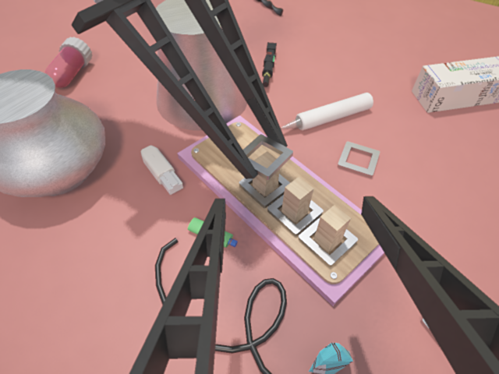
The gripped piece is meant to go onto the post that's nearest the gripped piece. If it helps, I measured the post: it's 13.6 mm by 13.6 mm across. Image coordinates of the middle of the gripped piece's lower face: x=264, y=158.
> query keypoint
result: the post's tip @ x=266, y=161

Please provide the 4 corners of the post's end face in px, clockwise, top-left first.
x=253, y=160, x=267, y=151, x=280, y=161, x=266, y=171

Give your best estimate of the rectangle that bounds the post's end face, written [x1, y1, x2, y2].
[253, 151, 280, 171]

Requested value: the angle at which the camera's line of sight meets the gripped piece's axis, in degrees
43 degrees

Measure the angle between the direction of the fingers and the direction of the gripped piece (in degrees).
39 degrees

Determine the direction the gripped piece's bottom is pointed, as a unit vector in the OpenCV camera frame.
[0.03, 0.63, 0.78]

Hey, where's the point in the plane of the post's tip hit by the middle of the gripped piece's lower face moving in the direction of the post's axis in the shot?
x=264, y=160

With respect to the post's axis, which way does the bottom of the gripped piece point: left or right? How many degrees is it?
Right, 2 degrees

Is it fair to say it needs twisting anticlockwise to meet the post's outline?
No

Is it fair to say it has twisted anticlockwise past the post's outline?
Yes
